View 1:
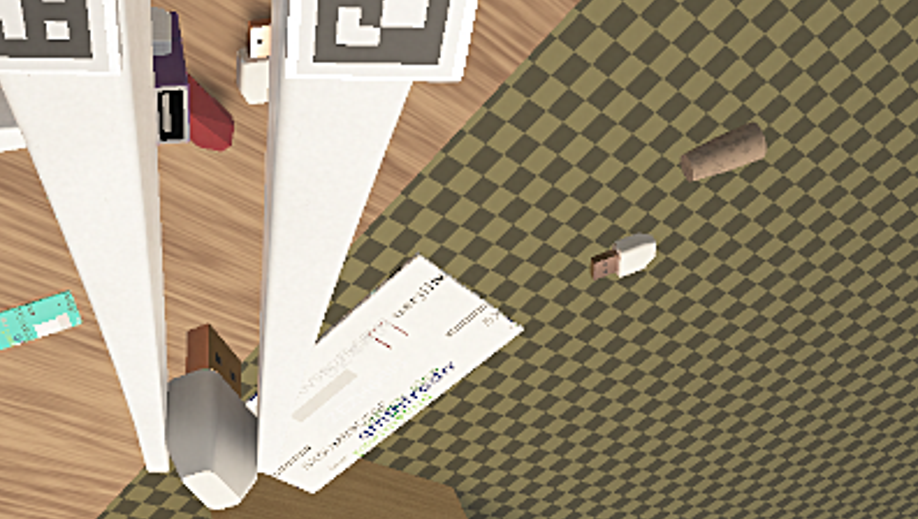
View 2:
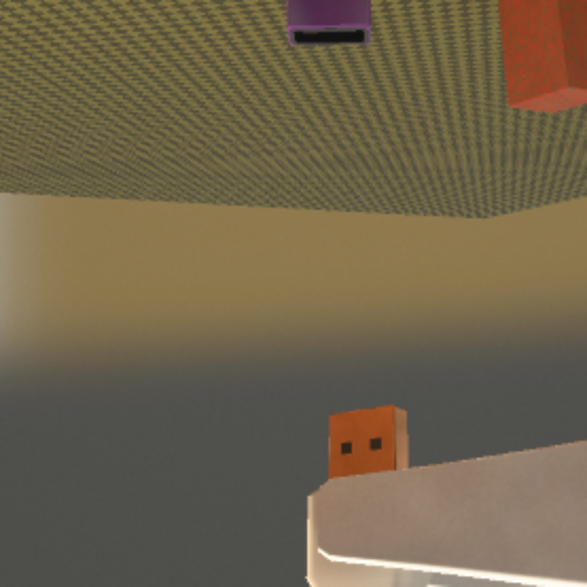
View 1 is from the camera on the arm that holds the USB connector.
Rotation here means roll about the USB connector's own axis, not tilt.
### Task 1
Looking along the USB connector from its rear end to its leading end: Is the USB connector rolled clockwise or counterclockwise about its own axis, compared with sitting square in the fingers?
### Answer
counterclockwise
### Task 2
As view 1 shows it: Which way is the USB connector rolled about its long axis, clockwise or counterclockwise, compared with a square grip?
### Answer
counterclockwise
